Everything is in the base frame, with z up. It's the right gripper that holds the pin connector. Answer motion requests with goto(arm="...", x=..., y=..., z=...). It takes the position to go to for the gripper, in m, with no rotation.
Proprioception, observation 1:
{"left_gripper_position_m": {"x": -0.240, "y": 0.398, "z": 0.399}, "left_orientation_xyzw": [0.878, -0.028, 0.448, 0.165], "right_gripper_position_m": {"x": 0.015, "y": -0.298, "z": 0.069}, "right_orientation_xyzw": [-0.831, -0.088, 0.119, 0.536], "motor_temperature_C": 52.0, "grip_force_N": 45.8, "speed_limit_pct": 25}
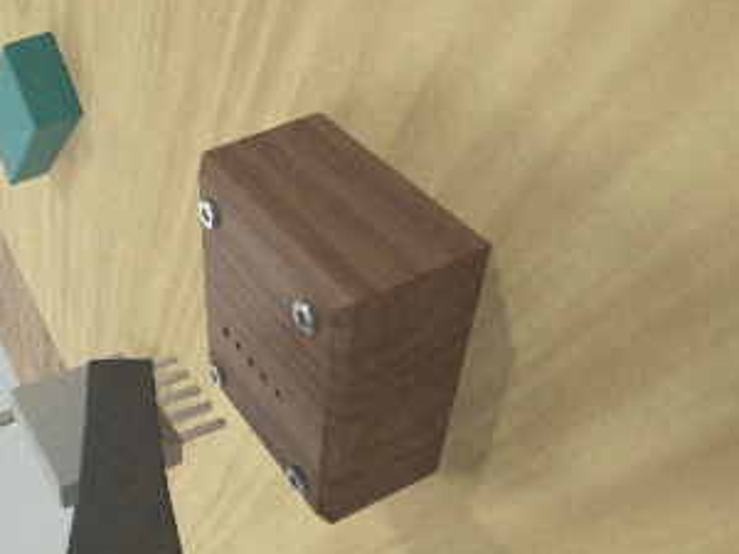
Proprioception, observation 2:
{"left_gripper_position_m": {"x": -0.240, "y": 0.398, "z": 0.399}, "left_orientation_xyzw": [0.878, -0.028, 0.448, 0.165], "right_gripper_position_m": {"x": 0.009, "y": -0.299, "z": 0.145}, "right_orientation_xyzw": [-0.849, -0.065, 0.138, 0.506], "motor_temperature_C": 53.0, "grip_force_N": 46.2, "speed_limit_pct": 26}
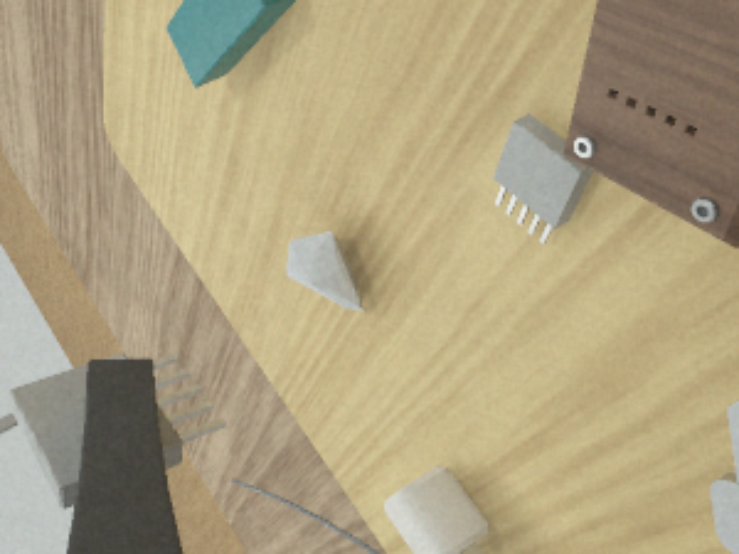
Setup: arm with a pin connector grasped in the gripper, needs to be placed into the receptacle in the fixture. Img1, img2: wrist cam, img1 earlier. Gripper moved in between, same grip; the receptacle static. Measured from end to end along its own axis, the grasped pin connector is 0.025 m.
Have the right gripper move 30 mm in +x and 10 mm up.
goto(arm="right", x=0.039, y=-0.299, z=0.155)
